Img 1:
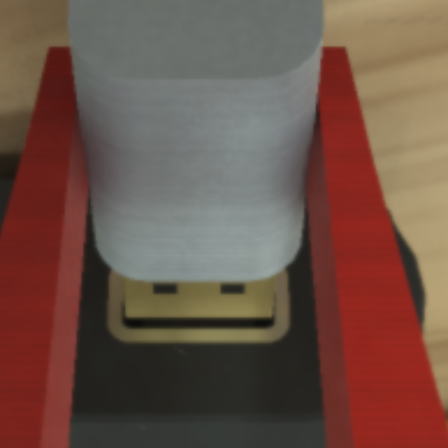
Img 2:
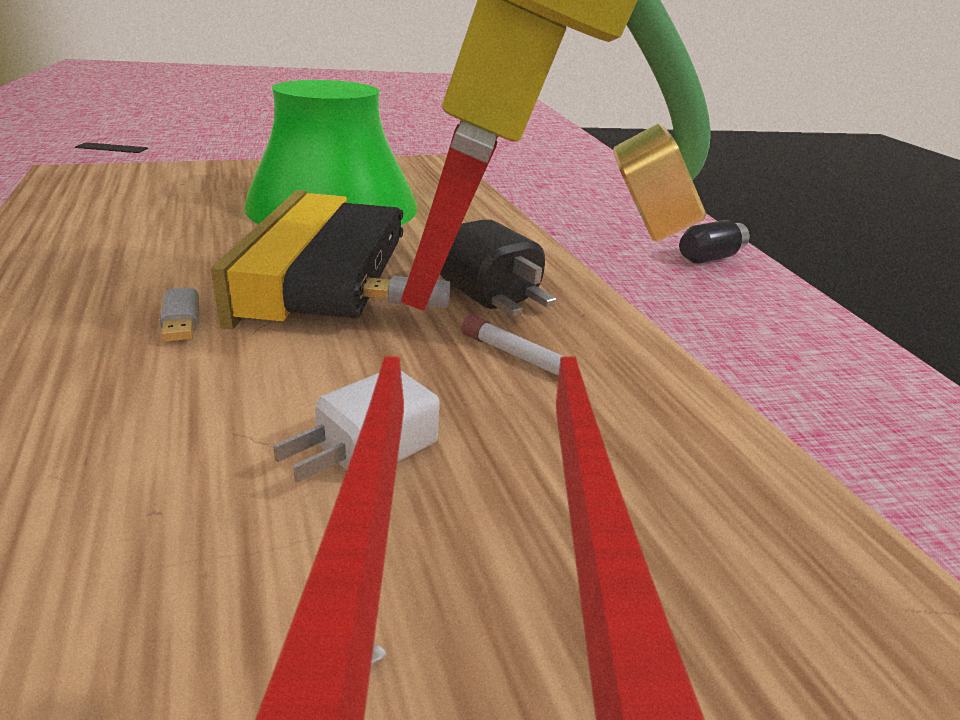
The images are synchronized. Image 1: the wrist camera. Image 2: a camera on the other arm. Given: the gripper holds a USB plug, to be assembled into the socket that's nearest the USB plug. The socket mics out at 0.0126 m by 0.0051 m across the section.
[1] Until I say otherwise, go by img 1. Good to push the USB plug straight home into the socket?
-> Yes. It's lined up and straight, so guide it straight in.
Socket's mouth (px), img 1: [198, 299]
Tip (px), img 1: [199, 293]
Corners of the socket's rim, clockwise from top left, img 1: [123, 271], [273, 271], [275, 328], [121, 328]
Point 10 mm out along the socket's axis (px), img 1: [198, 244]
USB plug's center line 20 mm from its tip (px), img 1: [197, 172]
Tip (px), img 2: [365, 286]
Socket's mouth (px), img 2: [363, 286]
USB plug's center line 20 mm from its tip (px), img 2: [407, 290]
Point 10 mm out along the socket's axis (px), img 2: [384, 288]
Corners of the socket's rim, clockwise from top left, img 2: [366, 276], [366, 285], [360, 297], [360, 287]
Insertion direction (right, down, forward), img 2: [-0.99, -0.10, 0.04]
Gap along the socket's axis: 1 mm
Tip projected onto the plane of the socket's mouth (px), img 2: [363, 286]
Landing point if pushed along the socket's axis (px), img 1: [199, 299]
